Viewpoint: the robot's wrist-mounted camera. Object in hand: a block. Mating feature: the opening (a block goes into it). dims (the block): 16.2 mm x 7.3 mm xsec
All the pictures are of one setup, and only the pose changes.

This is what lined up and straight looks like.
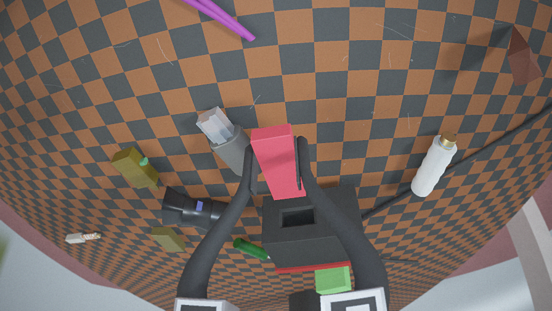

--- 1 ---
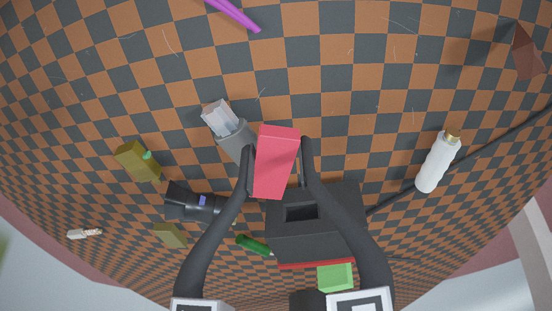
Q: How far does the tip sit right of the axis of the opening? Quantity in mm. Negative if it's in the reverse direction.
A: -15

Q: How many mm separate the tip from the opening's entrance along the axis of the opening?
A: 25 mm
